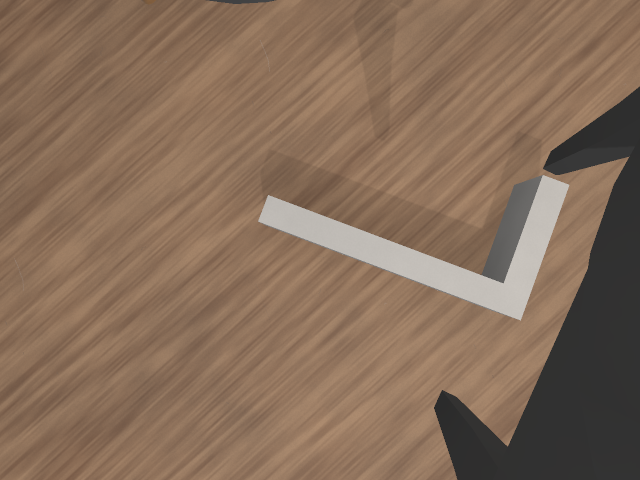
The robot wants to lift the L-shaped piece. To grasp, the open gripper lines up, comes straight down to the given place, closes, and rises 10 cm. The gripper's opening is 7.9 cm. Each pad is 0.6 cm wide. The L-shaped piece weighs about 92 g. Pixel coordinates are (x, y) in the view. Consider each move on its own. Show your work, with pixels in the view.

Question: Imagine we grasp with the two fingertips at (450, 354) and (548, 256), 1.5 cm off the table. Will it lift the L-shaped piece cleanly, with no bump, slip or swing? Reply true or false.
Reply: Way in: clear.
The fingers overlap it by 1.8 cm from their tips.
They only catch its edge, so the first finger pushes it aside.
Answer: false

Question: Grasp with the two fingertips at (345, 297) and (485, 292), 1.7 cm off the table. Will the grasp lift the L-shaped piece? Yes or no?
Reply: Way in: a finger hits the L-shaped piece at (505, 291).
Answer: No

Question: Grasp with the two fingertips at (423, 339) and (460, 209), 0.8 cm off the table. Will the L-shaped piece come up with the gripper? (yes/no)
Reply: Way in: clear.
The fingers overlap it by 2.4 cm from their tips.
Width at the pads: 1.5 cm
Once gripped, the pads press on it head-on.
Weight: about 92 g
Center of mass: (427, 250), 1.8 cm horizontally from the middle of where it's gripped
The pads can hold that.
Answer: yes

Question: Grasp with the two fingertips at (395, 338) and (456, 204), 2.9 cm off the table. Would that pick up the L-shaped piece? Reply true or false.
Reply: Way in: clear.
The fingers overlap it by 0.3 cm from their tips.
Width at the pads: 1.5 cm
Once gripped, the pads press on it head-on.
Weight: about 92 g
Center of mass: (427, 250), 1.1 cm horizontally from the middle of where it's gripped
The pads can hold that.
Answer: true

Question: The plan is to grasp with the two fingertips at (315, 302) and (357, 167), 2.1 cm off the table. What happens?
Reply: Way in: clear.
The fingers overlap it by 1.1 cm from their tips.
Width at the pads: 1.5 cm
Once gripped, the pads press on it head-on.
Weight: about 92 g
Center of mass: (427, 250), 5.3 cm horizontally from the middle of where it's gripped
The pads can hold that.
Answer: It's held firmly, and lifts cleanly.
